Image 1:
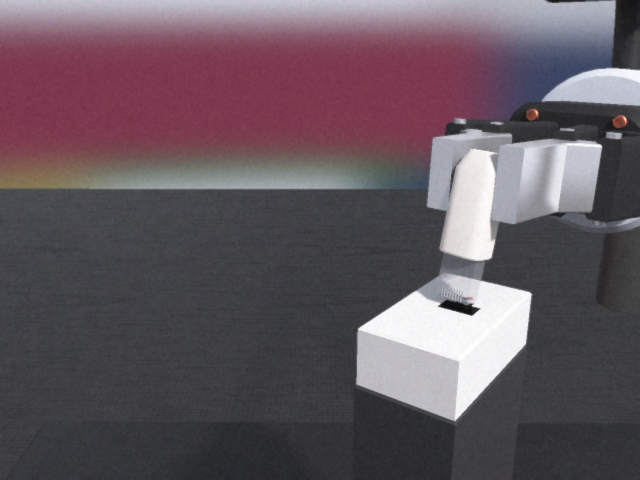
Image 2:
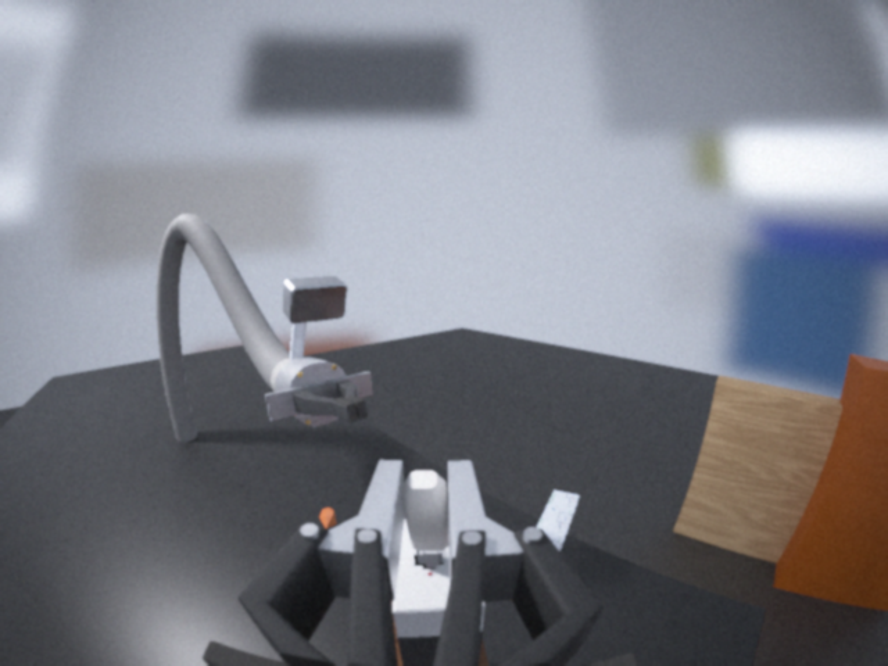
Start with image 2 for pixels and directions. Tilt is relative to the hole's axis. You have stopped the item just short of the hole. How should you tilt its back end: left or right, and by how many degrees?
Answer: Right, 3°
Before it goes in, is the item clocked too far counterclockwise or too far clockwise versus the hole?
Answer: clockwise
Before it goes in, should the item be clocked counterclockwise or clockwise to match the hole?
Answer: counterclockwise
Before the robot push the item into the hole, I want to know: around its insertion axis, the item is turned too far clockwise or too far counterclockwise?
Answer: Too far clockwise
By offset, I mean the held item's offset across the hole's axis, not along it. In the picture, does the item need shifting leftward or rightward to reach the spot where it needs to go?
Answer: It needs shifting leftward.
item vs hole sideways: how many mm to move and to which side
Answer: 1.9 mm, left
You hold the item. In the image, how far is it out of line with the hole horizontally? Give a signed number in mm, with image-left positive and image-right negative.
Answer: -1.9 mm
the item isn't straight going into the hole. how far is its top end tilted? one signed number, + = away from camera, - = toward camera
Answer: -11°
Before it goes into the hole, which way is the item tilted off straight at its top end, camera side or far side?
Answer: Camera side
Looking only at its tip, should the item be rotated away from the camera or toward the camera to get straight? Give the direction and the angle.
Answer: Toward the camera, 11°
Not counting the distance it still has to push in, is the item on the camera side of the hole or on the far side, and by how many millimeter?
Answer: On the camera side, 1.0 mm.
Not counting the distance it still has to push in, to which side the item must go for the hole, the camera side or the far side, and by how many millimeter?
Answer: To the far side, 1.0 mm.
